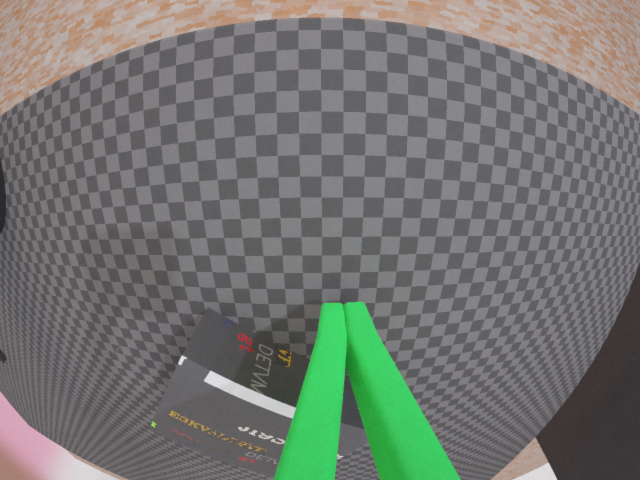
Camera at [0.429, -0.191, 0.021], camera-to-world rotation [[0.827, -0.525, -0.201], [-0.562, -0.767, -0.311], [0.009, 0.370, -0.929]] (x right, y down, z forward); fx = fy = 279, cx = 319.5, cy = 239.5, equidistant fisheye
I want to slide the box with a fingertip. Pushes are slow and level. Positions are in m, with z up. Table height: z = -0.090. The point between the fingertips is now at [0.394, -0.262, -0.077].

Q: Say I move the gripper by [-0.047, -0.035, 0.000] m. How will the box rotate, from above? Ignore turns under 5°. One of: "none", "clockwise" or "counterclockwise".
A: clockwise

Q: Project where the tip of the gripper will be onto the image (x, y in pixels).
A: [303, 396]

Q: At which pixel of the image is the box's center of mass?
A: [254, 416]

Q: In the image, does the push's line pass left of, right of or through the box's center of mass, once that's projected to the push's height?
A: Right of it

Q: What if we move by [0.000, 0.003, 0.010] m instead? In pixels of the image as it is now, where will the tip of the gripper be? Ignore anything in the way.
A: [341, 333]

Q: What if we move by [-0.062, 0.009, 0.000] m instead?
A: [228, 360]

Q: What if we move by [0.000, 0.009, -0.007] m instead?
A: [331, 299]

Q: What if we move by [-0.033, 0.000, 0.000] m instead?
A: [284, 351]
